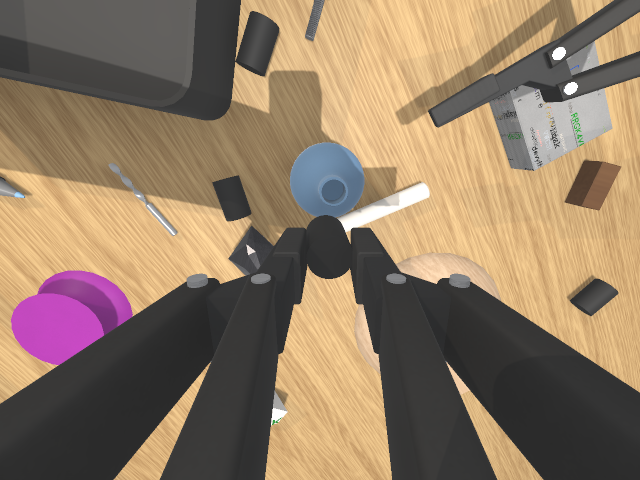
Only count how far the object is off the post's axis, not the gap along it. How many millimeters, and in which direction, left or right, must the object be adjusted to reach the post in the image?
3.9 mm, right

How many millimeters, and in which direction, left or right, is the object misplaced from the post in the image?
3.9 mm, left

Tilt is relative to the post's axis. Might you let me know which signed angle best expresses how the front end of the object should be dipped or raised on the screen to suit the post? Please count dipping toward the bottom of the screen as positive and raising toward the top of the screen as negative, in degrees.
+3°

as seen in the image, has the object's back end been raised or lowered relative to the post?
it's been lowered.

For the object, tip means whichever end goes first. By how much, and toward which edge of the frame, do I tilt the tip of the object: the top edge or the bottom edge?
3° toward the bottom edge

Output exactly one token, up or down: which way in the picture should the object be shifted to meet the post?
up

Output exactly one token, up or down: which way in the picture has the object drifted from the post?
down
